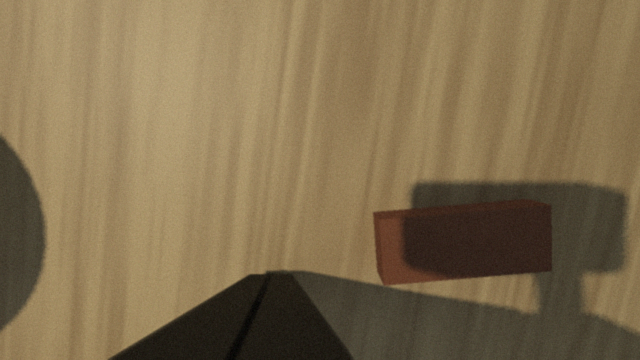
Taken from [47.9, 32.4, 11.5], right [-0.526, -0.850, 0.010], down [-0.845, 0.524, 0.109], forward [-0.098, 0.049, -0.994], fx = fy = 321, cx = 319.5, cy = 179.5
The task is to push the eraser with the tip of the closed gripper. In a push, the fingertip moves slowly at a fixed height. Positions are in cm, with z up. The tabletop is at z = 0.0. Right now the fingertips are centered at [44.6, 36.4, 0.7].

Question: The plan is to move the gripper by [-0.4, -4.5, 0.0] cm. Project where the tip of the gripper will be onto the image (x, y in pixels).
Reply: [389, 229]

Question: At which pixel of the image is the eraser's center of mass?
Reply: [458, 240]

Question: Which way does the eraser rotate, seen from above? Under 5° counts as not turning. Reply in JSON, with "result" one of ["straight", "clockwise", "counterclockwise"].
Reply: {"result": "clockwise"}

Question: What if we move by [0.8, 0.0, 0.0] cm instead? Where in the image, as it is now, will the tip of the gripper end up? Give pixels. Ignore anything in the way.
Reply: [259, 267]

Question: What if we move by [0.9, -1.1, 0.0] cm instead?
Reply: [283, 247]
